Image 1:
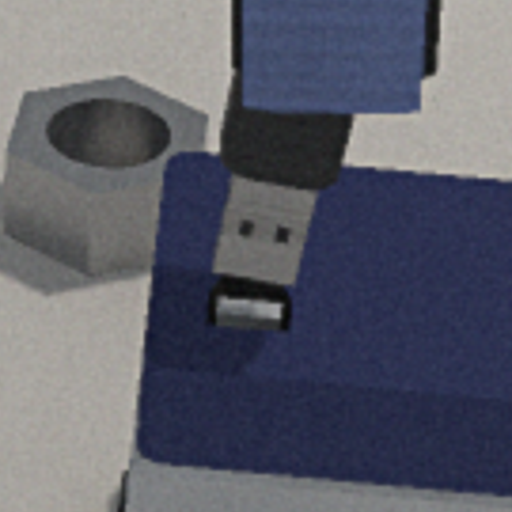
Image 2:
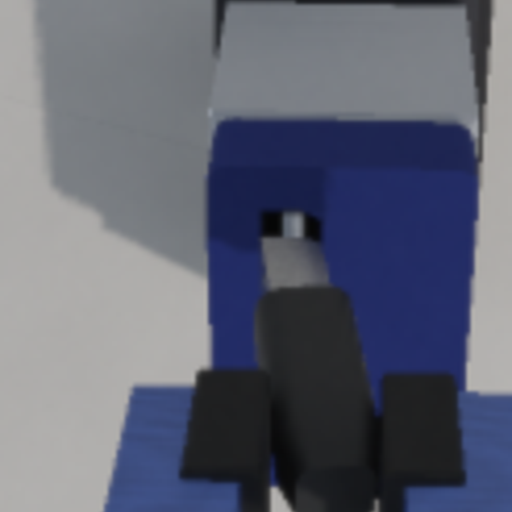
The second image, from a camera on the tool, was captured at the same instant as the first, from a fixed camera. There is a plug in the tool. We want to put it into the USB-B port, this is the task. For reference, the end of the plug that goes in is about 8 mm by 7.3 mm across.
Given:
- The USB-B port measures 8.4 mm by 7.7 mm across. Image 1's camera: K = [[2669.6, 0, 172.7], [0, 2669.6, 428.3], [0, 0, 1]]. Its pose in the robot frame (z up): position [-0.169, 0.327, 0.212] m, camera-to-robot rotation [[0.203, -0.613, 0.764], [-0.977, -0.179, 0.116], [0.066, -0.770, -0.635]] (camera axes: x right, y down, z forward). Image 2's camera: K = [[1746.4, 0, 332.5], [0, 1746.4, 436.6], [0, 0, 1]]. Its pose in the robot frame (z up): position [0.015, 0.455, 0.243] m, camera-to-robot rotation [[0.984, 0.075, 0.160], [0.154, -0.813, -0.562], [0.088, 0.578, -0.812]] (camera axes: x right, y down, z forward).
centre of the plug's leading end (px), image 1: [254, 259]
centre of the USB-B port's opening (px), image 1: [249, 302]
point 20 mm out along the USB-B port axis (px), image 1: [266, 146]
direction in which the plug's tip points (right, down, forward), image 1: [-0.18, 0.78, 0.60]
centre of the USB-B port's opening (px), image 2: [291, 240]
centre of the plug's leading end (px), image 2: [290, 262]
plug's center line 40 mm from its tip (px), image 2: [334, 488]
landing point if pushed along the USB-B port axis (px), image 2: [292, 240]
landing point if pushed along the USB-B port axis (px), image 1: [249, 301]
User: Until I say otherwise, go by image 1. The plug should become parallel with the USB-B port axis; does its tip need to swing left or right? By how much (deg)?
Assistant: right, 6 deg
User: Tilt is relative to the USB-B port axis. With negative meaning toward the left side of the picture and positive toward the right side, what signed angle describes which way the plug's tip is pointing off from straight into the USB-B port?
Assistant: -6°
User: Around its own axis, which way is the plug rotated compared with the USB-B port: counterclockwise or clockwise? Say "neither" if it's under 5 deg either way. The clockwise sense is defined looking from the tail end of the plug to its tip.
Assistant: neither
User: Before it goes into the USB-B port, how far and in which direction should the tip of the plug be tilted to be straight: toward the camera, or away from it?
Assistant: 9° away from the camera
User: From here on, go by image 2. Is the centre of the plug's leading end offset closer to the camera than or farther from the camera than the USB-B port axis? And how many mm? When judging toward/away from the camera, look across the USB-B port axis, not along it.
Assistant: 0 mm
